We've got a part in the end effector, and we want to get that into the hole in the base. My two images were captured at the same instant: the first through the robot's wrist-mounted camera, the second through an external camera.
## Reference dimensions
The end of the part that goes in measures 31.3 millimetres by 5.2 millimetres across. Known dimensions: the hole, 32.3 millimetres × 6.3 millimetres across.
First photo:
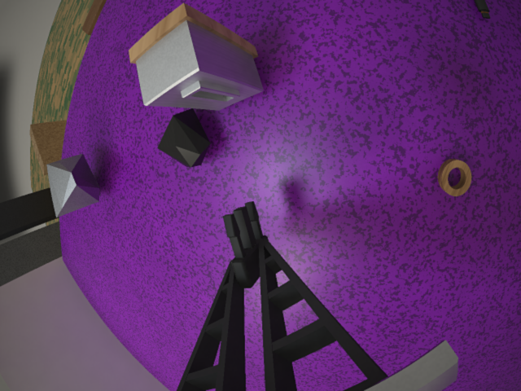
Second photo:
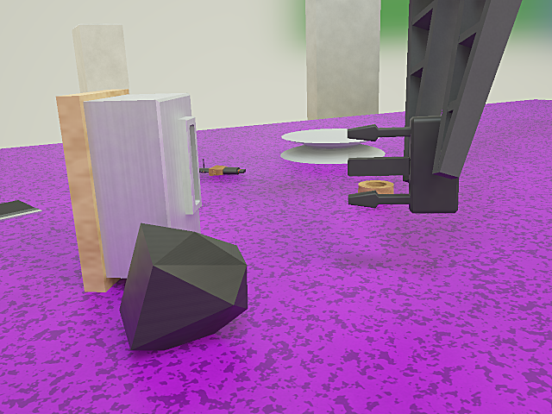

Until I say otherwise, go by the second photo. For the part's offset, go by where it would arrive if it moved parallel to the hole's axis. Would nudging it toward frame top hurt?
No
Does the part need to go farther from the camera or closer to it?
Farther from the camera, by 5 mm.
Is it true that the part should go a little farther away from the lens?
Yes
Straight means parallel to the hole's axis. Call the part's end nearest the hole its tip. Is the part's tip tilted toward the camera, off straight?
No.
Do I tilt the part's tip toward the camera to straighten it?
Yes.
